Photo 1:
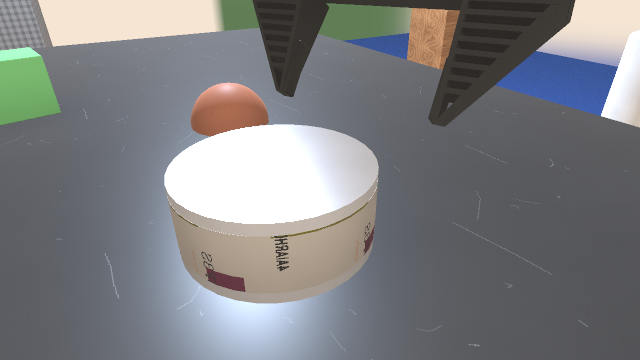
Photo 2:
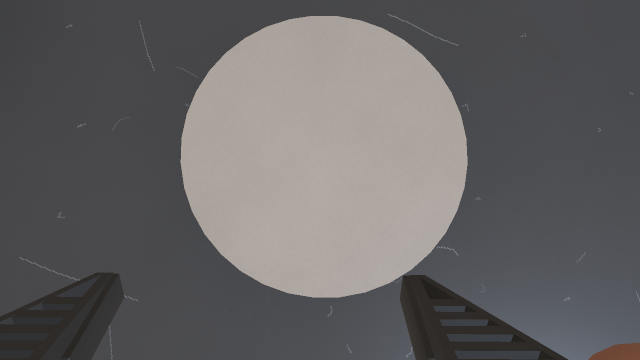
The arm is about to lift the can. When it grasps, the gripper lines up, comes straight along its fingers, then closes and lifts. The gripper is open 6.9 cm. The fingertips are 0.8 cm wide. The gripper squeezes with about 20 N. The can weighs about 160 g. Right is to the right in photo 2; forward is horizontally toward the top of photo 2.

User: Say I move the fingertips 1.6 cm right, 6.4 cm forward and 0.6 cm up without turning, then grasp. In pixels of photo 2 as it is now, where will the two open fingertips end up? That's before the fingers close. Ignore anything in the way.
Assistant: (193, 28) and (461, 35)

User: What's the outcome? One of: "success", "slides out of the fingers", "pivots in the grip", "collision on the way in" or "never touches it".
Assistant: never touches it

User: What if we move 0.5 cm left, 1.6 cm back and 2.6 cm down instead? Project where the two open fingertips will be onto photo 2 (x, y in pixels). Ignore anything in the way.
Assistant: (139, 330) and (368, 331)

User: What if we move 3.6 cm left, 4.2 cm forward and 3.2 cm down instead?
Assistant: (56, 143) and (268, 147)

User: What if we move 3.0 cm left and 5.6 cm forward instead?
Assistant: (18, 65) and (283, 71)

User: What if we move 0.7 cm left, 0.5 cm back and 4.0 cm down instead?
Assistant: (147, 287) and (353, 289)

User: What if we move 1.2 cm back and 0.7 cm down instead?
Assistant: (130, 330) and (396, 331)
